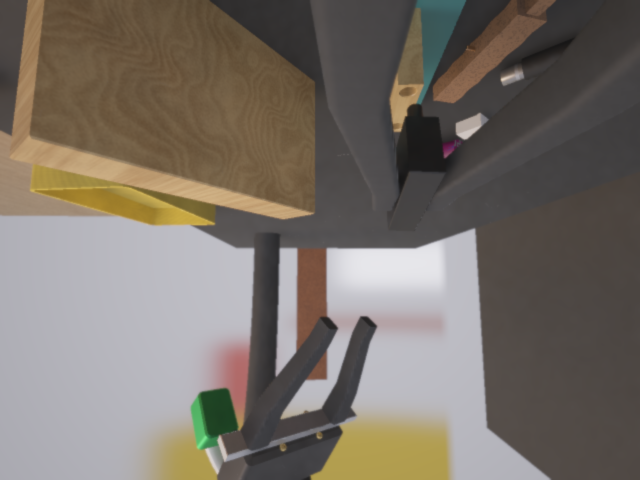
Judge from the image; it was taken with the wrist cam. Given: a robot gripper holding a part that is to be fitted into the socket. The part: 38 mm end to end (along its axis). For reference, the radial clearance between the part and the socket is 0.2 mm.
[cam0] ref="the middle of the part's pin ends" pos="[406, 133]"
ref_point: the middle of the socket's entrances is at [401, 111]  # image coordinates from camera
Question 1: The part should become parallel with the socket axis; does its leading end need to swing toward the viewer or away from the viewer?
toward
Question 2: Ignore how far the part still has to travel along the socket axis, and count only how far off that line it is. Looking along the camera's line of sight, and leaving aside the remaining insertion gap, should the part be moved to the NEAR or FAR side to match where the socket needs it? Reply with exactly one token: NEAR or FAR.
NEAR
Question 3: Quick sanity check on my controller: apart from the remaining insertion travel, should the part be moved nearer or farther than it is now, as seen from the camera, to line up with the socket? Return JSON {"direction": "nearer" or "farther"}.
{"direction": "nearer"}
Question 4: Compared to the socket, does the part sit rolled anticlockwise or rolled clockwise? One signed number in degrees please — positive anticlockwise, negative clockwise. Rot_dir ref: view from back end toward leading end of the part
-2
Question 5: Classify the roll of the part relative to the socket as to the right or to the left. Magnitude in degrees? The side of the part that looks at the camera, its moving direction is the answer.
right, 2 degrees
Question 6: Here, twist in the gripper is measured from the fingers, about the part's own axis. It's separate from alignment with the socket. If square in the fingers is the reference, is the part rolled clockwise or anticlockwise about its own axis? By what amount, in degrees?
0 degrees
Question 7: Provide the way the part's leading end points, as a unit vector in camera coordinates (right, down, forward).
[0.03, -0.91, 0.40]
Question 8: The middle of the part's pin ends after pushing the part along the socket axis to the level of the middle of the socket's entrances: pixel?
[405, 113]
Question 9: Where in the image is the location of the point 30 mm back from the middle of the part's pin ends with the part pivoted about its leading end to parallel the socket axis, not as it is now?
[408, 198]
